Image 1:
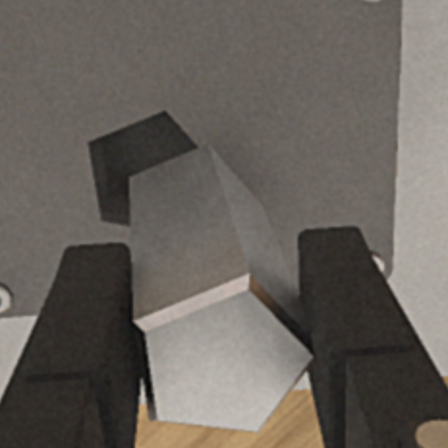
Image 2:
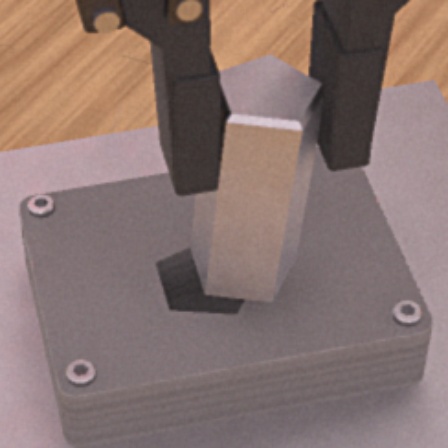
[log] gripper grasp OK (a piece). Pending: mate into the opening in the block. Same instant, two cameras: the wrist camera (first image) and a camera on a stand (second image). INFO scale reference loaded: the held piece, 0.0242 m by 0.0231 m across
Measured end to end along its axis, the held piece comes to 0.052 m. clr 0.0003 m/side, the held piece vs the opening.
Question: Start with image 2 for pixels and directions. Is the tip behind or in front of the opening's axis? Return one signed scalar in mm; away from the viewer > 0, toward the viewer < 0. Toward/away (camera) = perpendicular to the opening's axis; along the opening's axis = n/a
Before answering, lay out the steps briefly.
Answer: Image 2: tip at (241, 269), opening at (206, 278)
Image 1: tip at (191, 208), opening at (151, 178)
Let g be the gap along the axis, d the offset away from image 2's camera, and s the offset to the right in image 2
s ≈ 7.8 mm
In image 2 it looks 2.1 mm out along the axis: 0.68 g + 0.74 d - 0.01 s = 2.1
In image 1 it looks 4.2 mm out along the axis: 0.35 g - 0.94 d = 4.2
Solving: g = 5.7 mm, d = -2.3 mm
Final answer: -2.3
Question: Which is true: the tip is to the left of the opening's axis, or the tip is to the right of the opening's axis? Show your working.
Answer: Tip at (241, 269), opening at (206, 278)
Gap along the axis ≈ 5.8 mm
Pushed straight in, it lands at (240, 286)
Its miss has a component of 34.0 px to the right
Scale that way ≈ 4.33 px/mm
Offset = 34.0 / 4.33 = 7.9 mm
Final answer: right
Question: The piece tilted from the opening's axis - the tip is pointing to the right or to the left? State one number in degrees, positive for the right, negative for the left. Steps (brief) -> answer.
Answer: Tip at (241, 269)
50 mm back along its center line: (266, 97)
If it were straight, that would be at (246, 100)
The difference has a component of 20.3 px to the right
At about 4.96 px/mm, that's 20.3 / 4.96 = 4.1 mm
Its tail end leans asin(4.1 / 50) = 5° that way, so its tip points to the left
Final answer: -5
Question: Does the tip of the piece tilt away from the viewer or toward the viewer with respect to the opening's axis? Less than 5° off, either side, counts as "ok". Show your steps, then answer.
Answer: Tip at (241, 269)
50 mm back along its center line: (266, 97)
If it were straight, that would be at (246, 100)
The difference has a component of 3.3 px away from the viewer
At about 3.24 px/mm, that's 3.3 / 3.24 = 1.0 mm
Its tail end leans asin(1.0 / 50) = 1° that way, so its tip points toward the viewer
Final answer: ok
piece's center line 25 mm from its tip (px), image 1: (204, 269)
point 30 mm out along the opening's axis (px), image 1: (142, 247)
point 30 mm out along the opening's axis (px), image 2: (207, 184)
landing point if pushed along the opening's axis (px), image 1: (191, 196)
